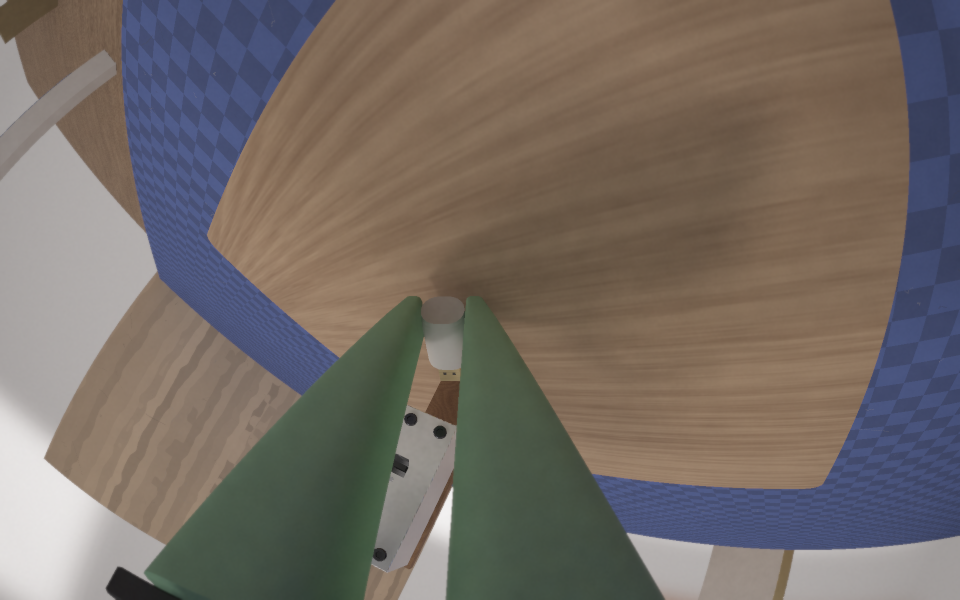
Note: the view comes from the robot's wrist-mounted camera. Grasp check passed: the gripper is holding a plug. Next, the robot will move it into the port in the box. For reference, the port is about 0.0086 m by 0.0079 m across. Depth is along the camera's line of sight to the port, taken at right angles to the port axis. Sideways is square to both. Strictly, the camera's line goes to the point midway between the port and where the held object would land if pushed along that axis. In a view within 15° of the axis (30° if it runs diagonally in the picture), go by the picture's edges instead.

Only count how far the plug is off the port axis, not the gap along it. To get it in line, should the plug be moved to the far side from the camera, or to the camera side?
To the camera side, 21.3 mm.

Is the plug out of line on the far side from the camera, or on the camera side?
On the far side from the camera, 21.3 mm.

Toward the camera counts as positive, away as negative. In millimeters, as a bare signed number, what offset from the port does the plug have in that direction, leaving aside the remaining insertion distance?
-21.3

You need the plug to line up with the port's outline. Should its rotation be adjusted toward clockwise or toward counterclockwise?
It should be adjusted toward clockwise.

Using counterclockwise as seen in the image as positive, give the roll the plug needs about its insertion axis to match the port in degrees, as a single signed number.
-23

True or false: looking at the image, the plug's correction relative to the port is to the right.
False

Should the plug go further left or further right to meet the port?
left

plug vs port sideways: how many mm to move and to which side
35.7 mm, left

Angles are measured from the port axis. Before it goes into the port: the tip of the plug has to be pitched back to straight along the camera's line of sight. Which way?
Away from the lens

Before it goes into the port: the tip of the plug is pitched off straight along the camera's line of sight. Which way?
Toward the lens

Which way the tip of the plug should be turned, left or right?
It should be turned to the right.

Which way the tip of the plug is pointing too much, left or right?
It points too much to the left.

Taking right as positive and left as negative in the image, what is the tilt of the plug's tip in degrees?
-4°
